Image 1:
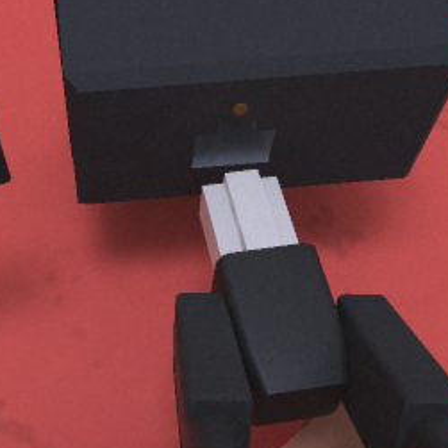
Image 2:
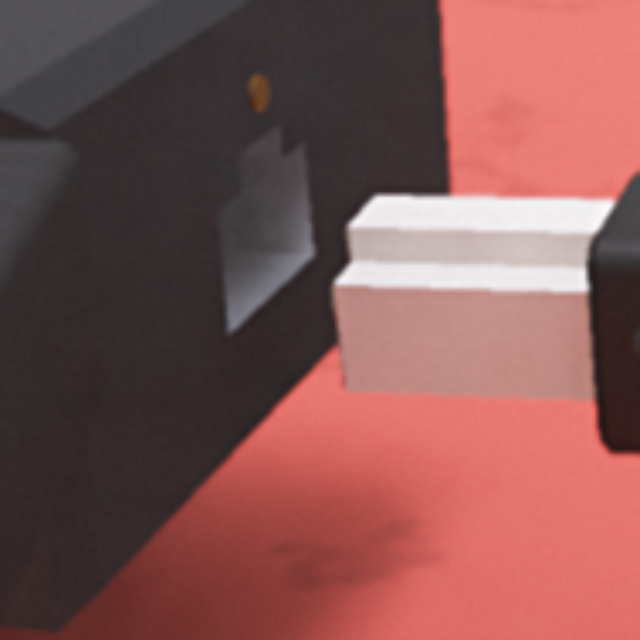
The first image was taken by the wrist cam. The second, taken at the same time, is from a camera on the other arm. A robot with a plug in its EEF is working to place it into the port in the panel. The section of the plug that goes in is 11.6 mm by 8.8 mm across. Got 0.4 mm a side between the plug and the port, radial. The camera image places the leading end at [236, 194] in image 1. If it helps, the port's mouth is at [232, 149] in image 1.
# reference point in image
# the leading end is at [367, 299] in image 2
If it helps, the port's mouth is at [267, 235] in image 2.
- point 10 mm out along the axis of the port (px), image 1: [243, 200]
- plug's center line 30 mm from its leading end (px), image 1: [286, 361]
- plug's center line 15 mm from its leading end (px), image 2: [617, 306]
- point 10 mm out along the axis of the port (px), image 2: [428, 248]
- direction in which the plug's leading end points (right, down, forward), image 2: [-0.98, -0.03, 0.21]
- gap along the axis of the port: 6.0 mm
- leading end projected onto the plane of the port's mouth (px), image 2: [272, 291]
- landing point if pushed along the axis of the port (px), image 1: [230, 164]
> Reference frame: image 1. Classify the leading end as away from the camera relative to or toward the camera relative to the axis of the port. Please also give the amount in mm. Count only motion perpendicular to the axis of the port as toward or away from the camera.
away, 3.4 mm
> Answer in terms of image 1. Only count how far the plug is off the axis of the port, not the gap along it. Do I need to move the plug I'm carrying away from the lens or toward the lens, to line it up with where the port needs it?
I need to move it toward the lens.
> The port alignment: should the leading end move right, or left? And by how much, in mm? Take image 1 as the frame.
right, 0.9 mm
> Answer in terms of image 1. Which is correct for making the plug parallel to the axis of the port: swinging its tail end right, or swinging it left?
left
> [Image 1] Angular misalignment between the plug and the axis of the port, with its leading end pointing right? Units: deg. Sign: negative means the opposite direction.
-4
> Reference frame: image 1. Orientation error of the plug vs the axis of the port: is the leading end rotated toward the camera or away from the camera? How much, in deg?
away, 1 degree
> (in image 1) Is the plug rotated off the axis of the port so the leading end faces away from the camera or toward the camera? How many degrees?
away, 1 degree
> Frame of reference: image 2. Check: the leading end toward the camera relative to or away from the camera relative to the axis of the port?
away
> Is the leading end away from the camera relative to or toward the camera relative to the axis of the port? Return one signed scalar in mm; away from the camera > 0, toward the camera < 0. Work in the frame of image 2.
+1.4
